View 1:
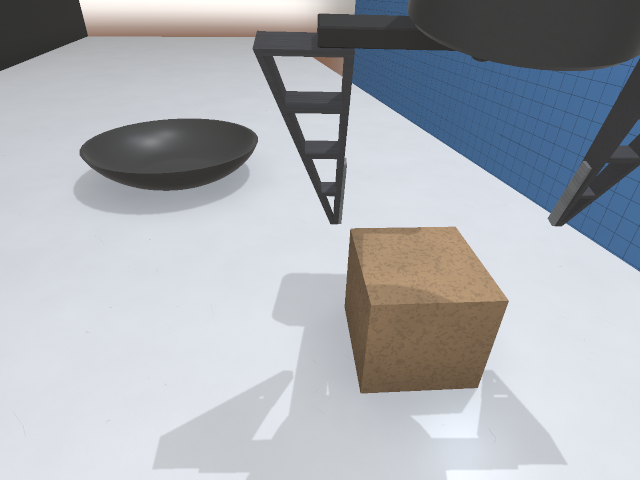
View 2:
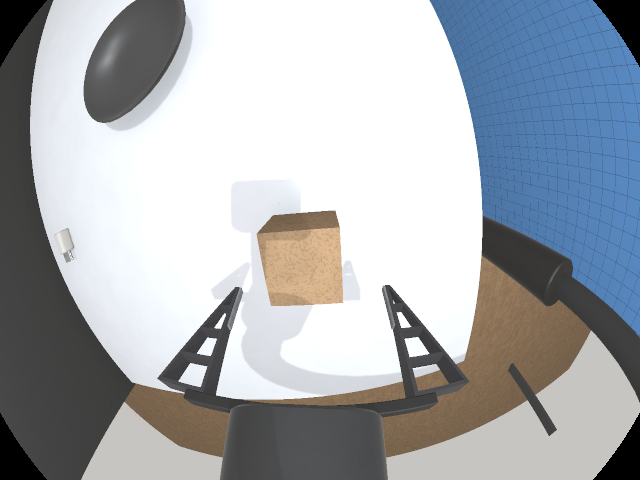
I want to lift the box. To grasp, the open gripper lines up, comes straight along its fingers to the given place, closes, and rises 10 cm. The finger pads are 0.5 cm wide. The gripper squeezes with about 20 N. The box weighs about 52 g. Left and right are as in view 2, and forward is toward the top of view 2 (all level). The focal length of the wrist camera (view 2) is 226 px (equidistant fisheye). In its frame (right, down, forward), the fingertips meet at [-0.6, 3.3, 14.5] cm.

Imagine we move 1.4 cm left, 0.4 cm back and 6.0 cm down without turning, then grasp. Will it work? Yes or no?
Yes

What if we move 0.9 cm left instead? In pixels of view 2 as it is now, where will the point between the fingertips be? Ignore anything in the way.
[297, 290]

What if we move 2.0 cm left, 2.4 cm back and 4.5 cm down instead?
[291, 285]
